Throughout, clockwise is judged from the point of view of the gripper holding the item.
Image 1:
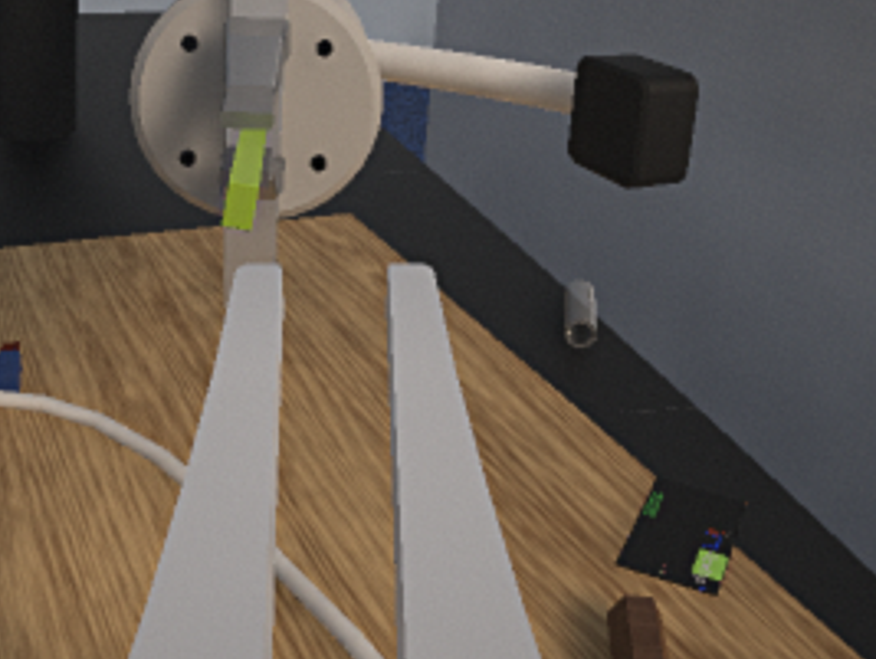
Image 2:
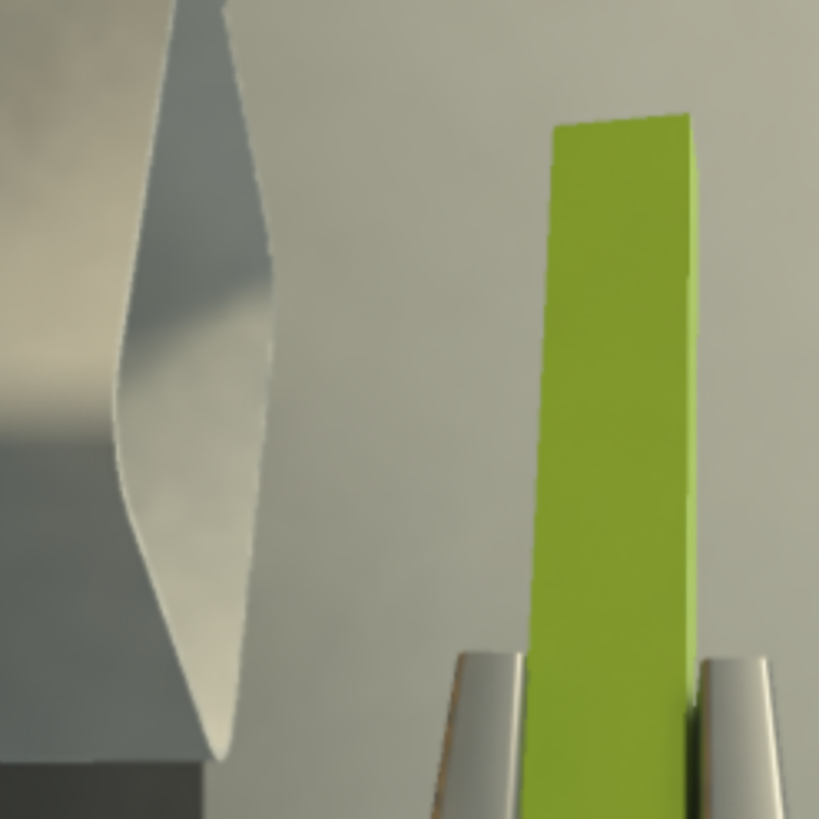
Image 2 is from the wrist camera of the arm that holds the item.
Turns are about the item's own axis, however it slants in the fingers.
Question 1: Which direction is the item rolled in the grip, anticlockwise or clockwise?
anticlockwise
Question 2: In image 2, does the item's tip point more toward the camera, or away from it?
away
